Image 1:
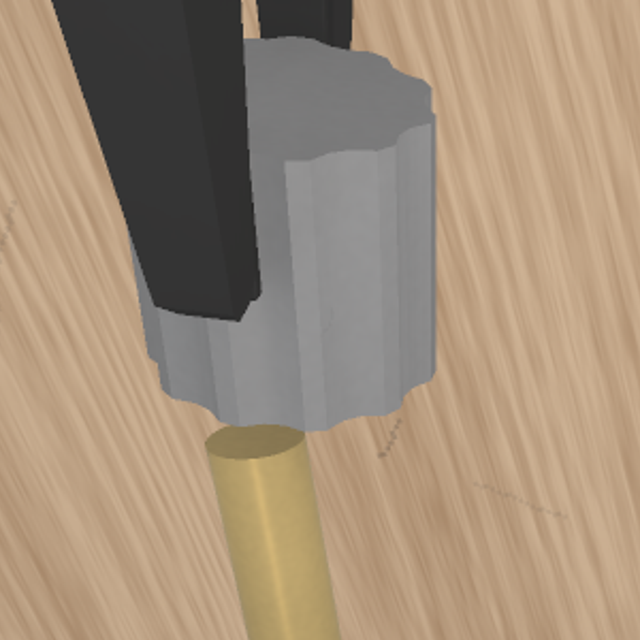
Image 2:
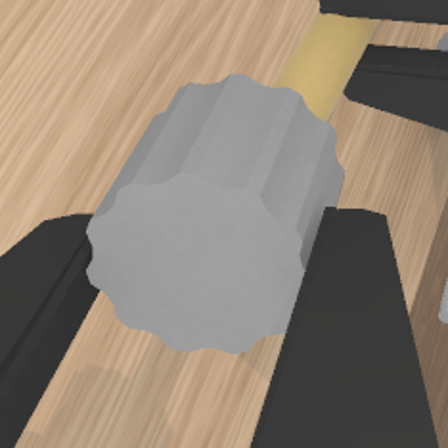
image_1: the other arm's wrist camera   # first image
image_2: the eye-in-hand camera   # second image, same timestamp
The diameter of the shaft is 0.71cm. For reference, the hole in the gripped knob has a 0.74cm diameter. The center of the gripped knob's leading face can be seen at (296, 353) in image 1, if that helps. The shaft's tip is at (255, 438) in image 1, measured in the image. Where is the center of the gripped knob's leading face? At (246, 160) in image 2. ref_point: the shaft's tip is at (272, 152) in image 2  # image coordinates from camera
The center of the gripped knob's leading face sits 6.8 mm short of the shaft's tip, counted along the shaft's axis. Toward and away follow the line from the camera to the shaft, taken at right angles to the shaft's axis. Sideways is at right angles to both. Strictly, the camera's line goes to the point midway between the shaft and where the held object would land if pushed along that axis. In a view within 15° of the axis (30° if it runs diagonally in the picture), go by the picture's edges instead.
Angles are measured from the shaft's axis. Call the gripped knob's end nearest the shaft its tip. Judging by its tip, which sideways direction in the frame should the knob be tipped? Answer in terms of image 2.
Right
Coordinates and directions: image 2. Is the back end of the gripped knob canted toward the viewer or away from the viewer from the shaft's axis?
toward
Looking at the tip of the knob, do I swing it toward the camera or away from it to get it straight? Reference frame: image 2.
Toward
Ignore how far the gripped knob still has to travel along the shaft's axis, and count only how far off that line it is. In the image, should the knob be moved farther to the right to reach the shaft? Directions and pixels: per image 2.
Yes
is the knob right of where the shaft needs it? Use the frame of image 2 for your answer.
no
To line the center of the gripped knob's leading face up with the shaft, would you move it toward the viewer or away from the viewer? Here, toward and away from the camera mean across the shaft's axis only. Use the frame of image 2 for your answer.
away
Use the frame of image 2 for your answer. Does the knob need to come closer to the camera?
No.
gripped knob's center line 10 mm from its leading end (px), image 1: (285, 218)
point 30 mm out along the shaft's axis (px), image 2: (151, 365)
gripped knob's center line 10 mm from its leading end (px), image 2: (222, 216)
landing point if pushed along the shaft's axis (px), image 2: (270, 120)
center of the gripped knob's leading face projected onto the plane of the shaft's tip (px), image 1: (312, 442)
